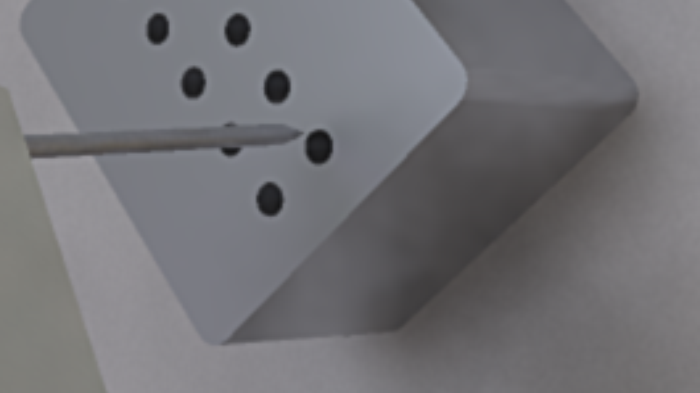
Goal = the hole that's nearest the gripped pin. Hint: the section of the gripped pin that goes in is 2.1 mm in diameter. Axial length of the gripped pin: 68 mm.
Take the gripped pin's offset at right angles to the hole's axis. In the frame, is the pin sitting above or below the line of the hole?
Above

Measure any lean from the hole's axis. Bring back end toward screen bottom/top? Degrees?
Toward screen top, 4°

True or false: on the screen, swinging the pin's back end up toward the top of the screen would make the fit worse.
False

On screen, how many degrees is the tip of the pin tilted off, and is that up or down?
4°, up

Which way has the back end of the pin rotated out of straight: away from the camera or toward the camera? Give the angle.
Away from the camera, 2°

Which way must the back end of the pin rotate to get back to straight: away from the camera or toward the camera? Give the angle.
Toward the camera, 2°

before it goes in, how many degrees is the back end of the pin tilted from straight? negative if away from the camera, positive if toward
-2°

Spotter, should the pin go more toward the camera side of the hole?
Yes

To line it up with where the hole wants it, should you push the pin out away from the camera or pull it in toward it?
Pull in
